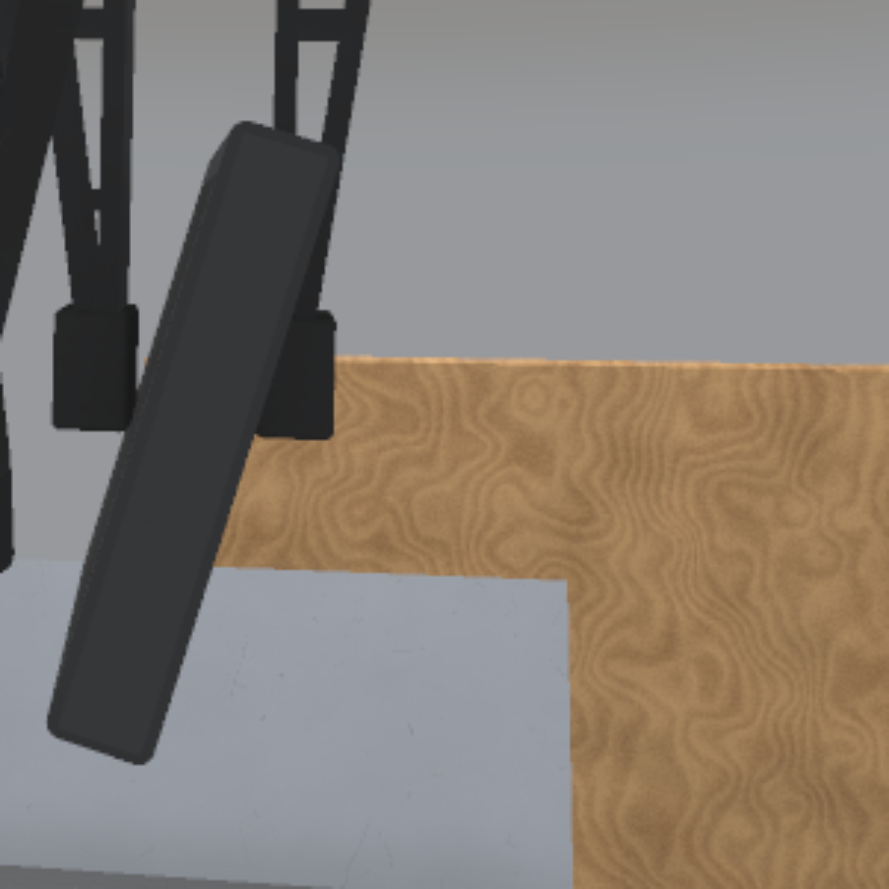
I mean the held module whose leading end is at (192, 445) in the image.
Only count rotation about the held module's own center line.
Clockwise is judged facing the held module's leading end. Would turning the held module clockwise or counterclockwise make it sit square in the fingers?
counterclockwise
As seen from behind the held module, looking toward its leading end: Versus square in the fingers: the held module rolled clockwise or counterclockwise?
counterclockwise
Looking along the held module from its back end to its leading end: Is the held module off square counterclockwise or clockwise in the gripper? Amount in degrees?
16° counterclockwise
